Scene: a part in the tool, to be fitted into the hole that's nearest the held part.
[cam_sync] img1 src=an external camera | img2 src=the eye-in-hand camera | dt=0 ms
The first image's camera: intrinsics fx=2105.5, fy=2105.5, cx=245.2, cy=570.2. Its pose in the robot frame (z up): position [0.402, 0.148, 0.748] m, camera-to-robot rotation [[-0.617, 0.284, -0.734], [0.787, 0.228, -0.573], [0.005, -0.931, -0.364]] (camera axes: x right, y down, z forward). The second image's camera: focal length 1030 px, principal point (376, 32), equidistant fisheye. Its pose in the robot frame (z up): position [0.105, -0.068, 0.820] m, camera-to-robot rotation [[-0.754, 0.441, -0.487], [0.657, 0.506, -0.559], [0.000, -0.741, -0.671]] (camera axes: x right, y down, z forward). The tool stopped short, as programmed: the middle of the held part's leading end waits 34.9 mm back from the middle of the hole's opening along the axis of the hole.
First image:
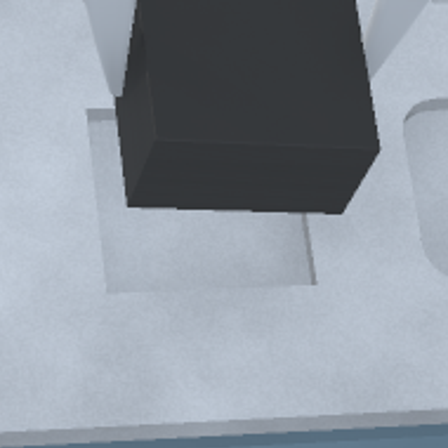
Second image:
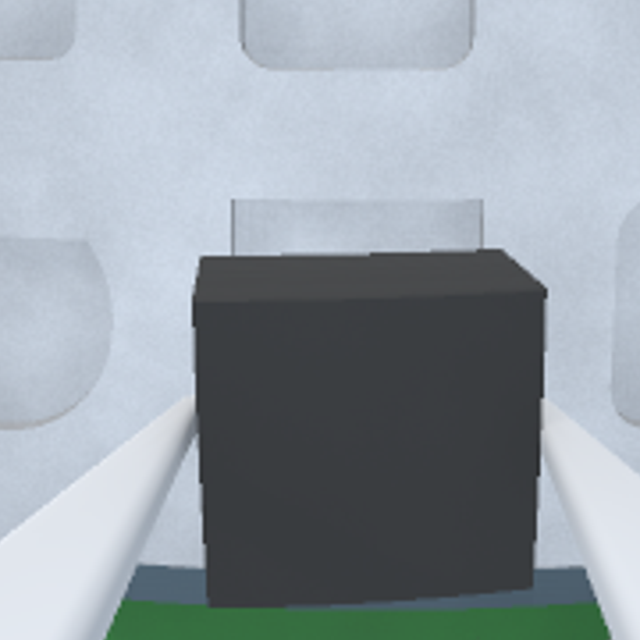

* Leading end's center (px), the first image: (222, 115)
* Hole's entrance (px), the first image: (200, 196)
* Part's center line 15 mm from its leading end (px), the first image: (241, 74)
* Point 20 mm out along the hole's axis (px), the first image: (212, 147)
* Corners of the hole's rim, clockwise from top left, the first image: (85, 109), (289, 103), (317, 284), (106, 293)
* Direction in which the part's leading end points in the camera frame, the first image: [-0.26, 0.36, 0.89]
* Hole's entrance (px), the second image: (357, 322)
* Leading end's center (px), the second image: (353, 395)
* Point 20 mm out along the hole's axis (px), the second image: (354, 355)
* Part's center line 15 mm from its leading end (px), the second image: (364, 431)
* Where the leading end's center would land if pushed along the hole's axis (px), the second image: (357, 331)
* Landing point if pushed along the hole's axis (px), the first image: (201, 203)
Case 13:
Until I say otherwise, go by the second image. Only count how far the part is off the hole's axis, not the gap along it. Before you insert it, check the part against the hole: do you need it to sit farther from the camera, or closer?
Closer
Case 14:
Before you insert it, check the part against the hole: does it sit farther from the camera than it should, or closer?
Farther
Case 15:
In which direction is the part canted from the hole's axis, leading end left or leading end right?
Left
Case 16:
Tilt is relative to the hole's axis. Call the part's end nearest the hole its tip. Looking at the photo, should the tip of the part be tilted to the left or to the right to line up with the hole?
To the right.
